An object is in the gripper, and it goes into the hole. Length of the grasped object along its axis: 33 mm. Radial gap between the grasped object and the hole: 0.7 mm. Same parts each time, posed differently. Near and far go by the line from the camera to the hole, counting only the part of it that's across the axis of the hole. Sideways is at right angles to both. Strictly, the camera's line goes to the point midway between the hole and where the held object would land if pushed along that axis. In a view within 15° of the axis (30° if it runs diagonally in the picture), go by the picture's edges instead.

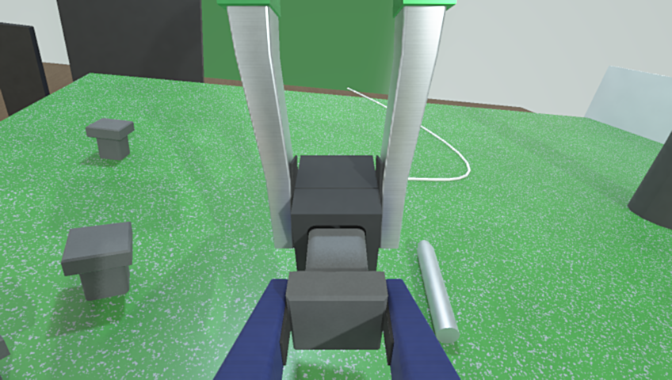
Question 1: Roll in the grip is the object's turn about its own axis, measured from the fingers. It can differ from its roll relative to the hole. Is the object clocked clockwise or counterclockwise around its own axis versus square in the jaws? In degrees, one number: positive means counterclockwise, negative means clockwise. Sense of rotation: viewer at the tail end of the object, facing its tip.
0.0
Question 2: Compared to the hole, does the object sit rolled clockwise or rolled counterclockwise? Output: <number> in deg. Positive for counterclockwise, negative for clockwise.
0.0
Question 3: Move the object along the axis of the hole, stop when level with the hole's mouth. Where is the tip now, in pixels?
(336, 245)

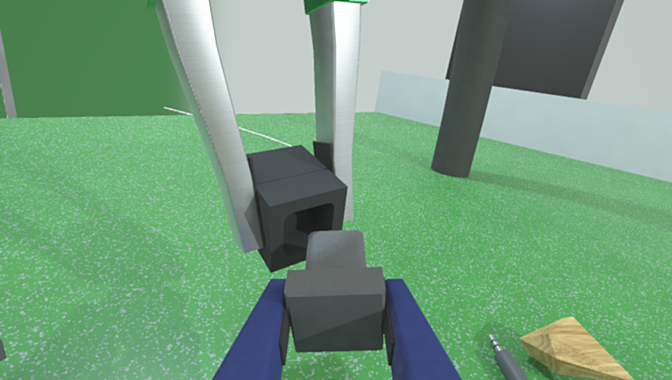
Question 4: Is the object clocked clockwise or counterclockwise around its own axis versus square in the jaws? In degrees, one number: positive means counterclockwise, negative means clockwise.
+2.8
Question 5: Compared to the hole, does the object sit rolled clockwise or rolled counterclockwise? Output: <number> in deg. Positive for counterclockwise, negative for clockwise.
+8.1
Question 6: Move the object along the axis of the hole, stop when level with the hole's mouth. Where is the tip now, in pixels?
(320, 232)

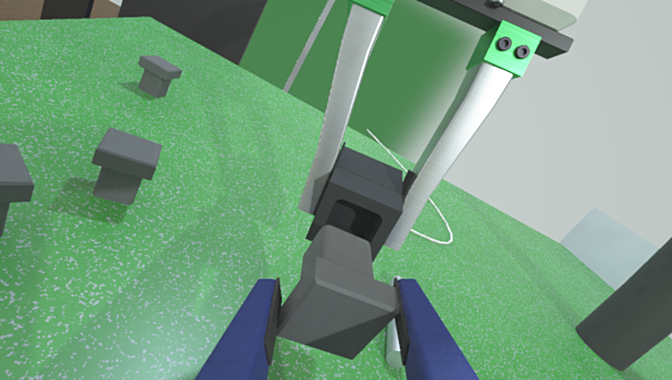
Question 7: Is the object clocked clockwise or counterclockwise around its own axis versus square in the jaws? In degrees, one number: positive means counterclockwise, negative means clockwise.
-28.7
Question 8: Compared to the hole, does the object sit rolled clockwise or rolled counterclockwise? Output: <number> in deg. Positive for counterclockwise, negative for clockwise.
-7.8
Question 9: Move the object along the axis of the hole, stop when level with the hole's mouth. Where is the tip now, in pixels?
(343, 222)

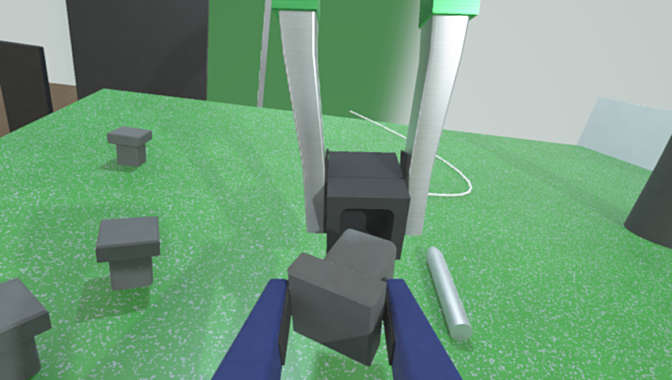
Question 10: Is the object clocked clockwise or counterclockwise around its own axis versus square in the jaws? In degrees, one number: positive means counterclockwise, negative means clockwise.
-0.2
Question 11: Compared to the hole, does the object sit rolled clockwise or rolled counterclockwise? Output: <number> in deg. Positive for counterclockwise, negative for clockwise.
+1.7
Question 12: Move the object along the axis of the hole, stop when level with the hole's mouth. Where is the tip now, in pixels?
(365, 231)

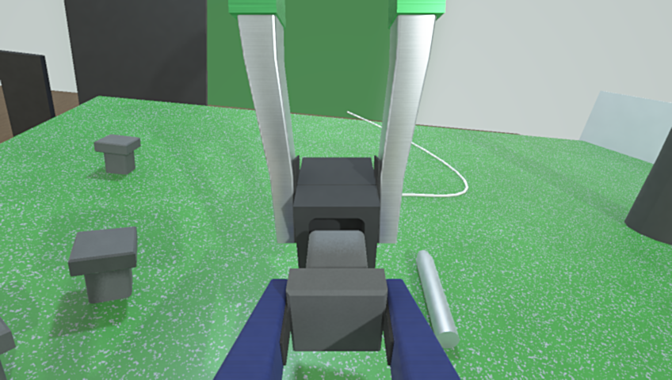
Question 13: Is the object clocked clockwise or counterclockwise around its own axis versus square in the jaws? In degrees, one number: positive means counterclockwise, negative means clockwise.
0.0
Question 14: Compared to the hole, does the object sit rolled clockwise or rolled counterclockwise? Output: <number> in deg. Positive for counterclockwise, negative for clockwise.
0.0
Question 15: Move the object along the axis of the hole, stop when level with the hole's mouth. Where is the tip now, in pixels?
(336, 239)

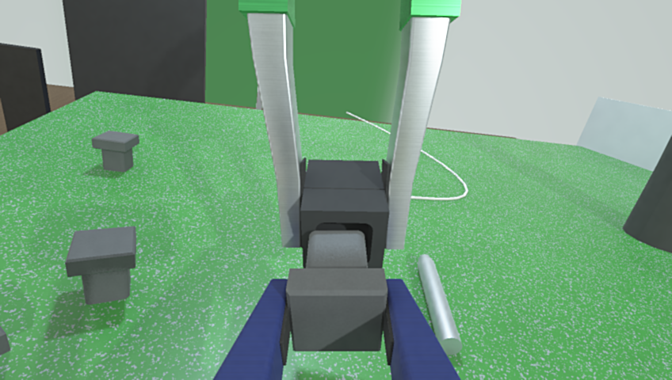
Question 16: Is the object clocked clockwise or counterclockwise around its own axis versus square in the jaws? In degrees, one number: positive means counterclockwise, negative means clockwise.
0.0
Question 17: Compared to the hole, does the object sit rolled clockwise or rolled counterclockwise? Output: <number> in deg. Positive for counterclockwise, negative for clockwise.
+1.2
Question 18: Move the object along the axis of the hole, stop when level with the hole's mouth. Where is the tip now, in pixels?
(336, 245)

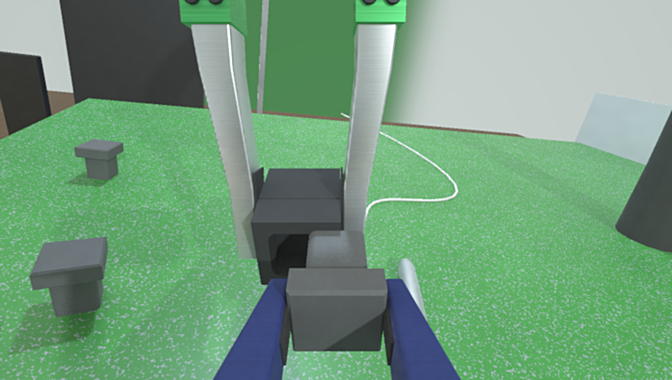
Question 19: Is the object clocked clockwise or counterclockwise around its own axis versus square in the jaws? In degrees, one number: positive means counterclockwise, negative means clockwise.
0.0
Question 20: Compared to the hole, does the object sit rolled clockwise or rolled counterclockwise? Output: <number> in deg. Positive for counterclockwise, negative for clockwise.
0.0
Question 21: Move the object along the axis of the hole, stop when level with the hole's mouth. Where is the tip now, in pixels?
(336, 251)

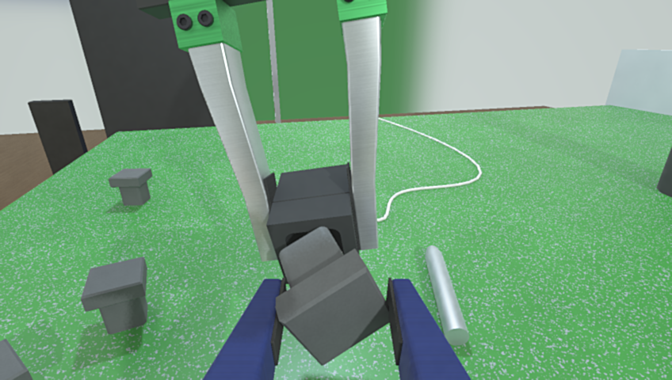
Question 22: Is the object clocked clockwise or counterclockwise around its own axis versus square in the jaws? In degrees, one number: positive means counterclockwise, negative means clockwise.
+24.2
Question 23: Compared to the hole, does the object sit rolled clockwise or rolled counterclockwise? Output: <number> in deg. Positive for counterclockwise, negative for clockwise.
+14.9
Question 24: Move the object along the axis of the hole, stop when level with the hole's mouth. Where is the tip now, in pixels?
(313, 245)
